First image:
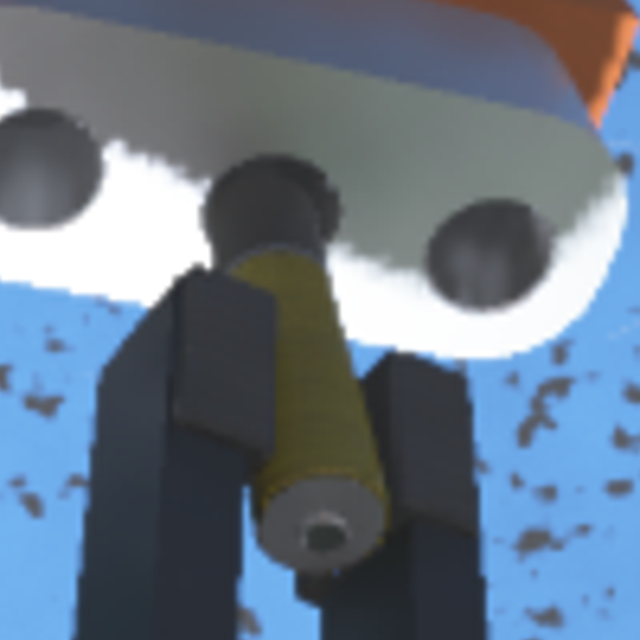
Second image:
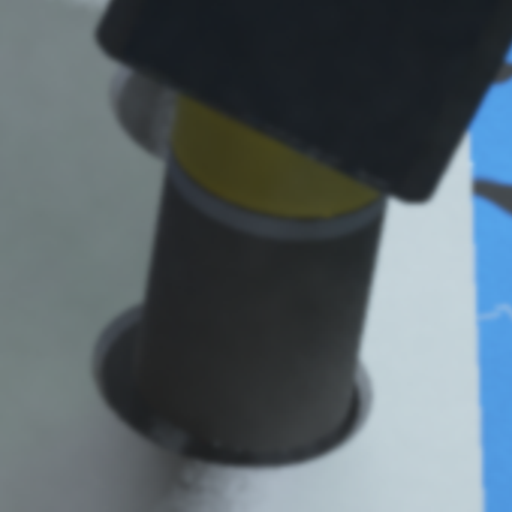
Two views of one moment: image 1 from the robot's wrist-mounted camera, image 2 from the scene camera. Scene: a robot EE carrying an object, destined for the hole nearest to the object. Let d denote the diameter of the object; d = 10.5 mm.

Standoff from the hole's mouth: 0 mm
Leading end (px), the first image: (259, 219)
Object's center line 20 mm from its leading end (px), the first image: (285, 341)
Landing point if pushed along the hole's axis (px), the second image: (240, 390)
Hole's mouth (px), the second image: (232, 377)
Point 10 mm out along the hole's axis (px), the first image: (282, 273)
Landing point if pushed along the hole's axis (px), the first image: (259, 218)
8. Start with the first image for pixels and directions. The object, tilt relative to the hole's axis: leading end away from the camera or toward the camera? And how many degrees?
1° toward
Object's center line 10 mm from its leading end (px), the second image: (270, 218)
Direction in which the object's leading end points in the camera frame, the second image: [-0.09, 0.86, 0.51]
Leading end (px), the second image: (240, 387)
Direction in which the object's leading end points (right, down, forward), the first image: [-0.08, -0.54, 0.84]
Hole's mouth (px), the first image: (269, 216)
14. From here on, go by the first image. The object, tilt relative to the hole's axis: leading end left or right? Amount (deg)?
0°
